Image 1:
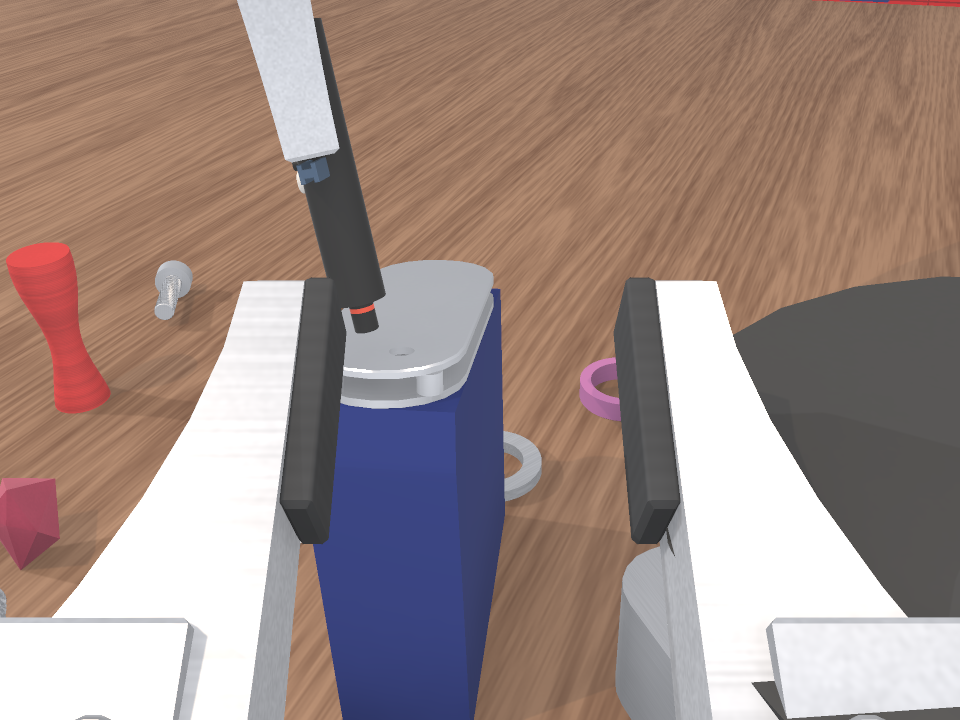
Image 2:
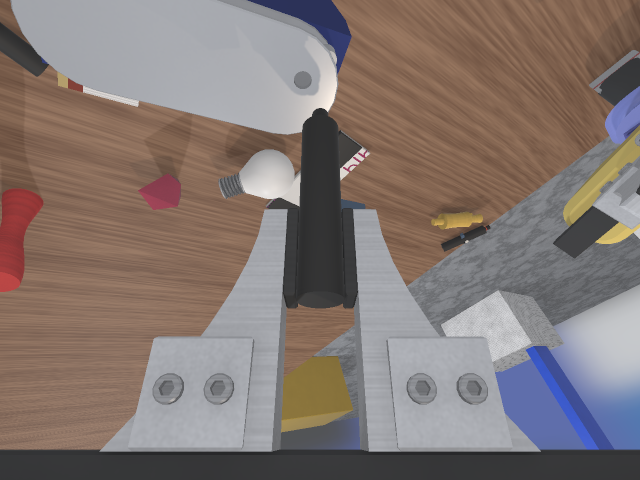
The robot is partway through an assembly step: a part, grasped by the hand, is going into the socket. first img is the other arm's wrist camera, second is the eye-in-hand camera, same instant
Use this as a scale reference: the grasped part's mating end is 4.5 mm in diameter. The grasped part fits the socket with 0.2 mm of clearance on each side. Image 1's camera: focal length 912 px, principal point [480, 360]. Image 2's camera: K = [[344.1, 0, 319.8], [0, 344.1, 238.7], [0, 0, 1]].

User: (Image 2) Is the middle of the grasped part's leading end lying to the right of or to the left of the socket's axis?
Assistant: Right
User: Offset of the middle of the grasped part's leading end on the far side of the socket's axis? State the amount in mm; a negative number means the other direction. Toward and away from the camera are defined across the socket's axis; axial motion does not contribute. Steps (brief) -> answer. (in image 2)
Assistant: Image 2: tip at [320, 114], socket at [302, 80]
Image 1: tip at [367, 329], socket at [401, 351]
Let g be the gap along the axis, d the offset away from image 2's camera, and s the offset to the right in image 2
s ≈ 3.5 mm
In image 2 it looks 8.9 mm out along the axis: 0.43 g + 0.9 d - 0.04 s = 8.9
In image 1 it looks 4.2 mm out along the axis: 0.93 g - 0.07 d - 0.35 s = 4.2
Solving: g = 6.4 mm, d = 7.0 mm
=> 7.0
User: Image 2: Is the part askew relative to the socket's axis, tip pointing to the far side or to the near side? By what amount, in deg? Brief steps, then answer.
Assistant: If it were straight, the part would be seen about 30° from end-on
It's seen about 40° from end-on
Its back end leans 40 - 30 = 10° to the far side, so its tip points to the near side
=> Near side, 10°
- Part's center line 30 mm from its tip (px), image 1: [327, 166]
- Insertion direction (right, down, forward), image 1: [0.01, 0.93, 0.37]
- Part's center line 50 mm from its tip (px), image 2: [320, 283]
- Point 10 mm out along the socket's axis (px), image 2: [304, 98]
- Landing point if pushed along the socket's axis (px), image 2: [318, 102]
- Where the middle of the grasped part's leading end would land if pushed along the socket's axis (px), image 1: [369, 361]
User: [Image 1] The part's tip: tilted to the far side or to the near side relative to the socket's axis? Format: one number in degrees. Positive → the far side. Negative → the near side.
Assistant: -4
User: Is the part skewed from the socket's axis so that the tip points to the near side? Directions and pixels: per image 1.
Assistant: Yes
